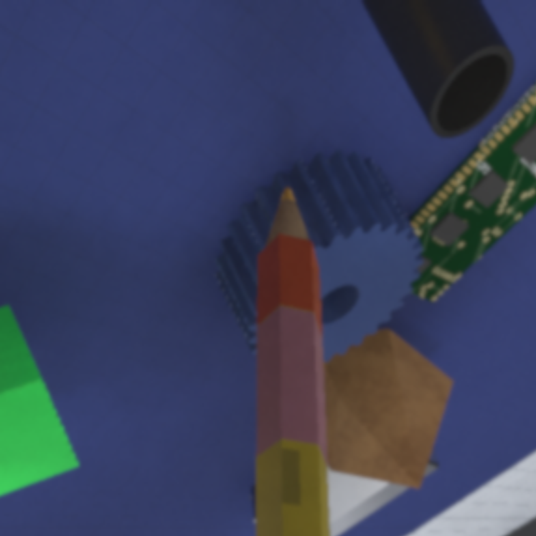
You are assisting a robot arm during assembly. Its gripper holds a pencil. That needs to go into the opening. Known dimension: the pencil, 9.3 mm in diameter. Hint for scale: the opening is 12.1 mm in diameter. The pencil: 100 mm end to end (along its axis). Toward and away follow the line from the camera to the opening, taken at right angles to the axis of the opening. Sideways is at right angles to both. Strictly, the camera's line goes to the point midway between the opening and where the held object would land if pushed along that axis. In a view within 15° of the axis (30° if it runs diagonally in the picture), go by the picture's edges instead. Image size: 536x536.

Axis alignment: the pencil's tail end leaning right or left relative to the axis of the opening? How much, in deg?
13 deg left

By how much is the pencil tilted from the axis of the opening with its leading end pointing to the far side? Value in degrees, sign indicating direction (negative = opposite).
25

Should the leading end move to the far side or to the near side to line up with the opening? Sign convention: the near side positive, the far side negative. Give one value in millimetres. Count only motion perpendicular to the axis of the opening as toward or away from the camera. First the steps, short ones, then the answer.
Leading end at (287, 190), opening at (471, 94)
Gap along the axis ≈ 3.7 mm
Pushed straight in, it lands at (277, 170)
Its miss has a component of 75.2 px to the near side
Scale that way ≈ 4.39 px/mm
Offset = 75.2 / 4.39 = 17.1 mm
Answer: -17.1

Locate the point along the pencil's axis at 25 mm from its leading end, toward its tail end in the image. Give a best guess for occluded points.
(289, 308)

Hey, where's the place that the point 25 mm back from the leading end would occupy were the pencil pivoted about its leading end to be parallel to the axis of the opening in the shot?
(357, 326)

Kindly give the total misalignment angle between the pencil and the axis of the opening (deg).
28
